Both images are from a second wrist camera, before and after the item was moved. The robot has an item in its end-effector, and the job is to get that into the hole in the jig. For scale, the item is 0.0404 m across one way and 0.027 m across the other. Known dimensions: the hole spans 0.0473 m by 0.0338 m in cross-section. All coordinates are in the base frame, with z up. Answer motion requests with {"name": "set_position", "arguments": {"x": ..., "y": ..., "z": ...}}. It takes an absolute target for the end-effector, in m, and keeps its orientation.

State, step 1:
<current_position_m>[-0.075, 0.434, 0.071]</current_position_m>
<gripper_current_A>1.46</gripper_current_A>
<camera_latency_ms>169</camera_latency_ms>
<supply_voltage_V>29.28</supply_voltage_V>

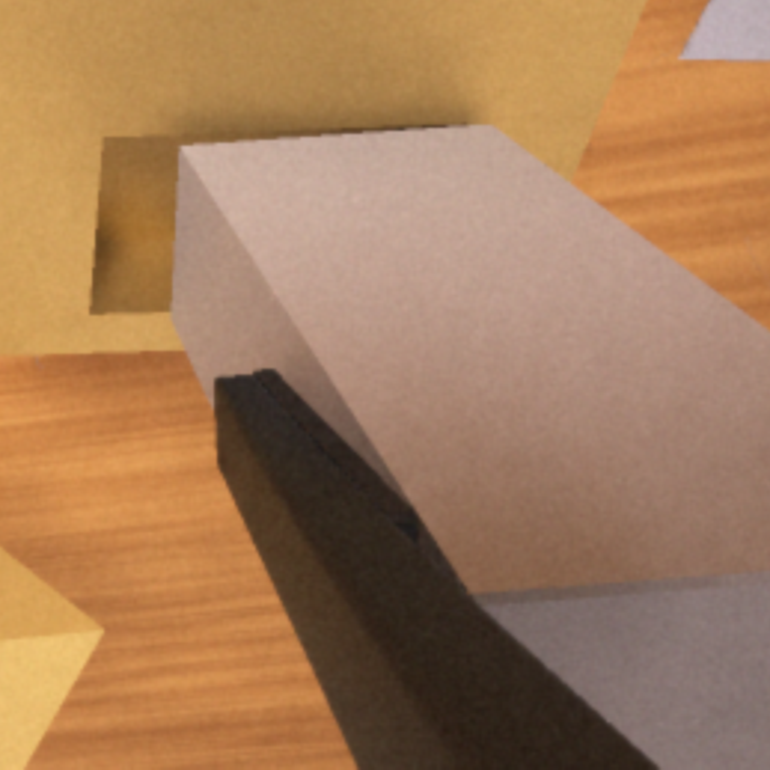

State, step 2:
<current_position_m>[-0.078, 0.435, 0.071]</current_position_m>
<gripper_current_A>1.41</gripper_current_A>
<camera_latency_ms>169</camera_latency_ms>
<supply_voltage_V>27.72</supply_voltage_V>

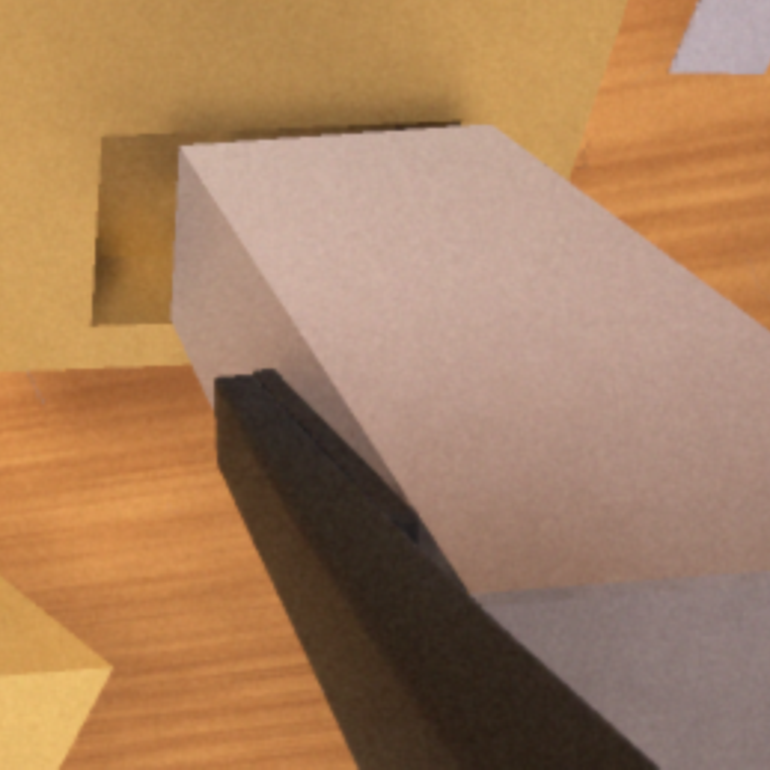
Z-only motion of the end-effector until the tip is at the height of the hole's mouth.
{"name": "set_position", "arguments": {"x": -0.078, "y": 0.435, "z": 0.067}}
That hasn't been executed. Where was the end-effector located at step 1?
[-0.075, 0.434, 0.071]
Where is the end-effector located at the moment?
[-0.078, 0.435, 0.071]
